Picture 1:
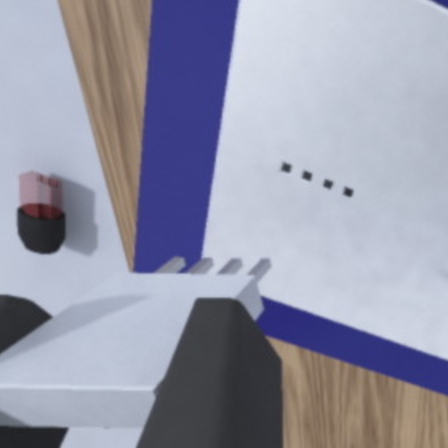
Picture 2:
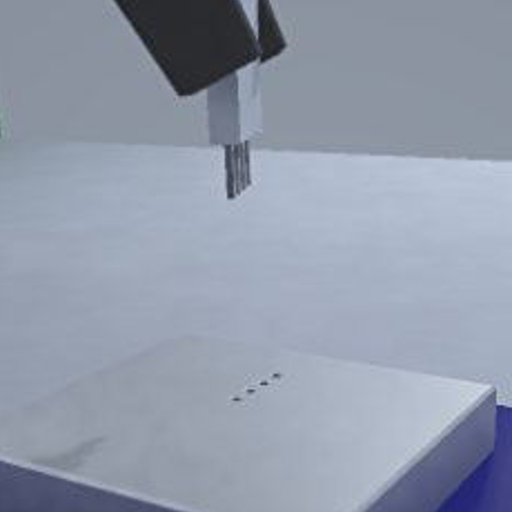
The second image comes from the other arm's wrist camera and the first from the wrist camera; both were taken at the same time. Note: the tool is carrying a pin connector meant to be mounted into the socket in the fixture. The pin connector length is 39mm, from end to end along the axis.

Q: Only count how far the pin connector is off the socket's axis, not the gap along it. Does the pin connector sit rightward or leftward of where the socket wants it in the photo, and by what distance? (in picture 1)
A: Leftward, 5.3 mm

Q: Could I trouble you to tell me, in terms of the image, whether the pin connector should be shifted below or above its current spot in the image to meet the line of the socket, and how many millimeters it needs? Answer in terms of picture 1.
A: Above, 2.8 mm

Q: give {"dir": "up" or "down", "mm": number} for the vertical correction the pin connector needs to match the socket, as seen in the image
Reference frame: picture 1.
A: {"dir": "up", "mm": 2.8}

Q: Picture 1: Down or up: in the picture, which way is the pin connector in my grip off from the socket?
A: down

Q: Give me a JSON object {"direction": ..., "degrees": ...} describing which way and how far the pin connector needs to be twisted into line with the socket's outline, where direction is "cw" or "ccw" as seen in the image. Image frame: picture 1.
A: {"direction": "cw", "degrees": 22}
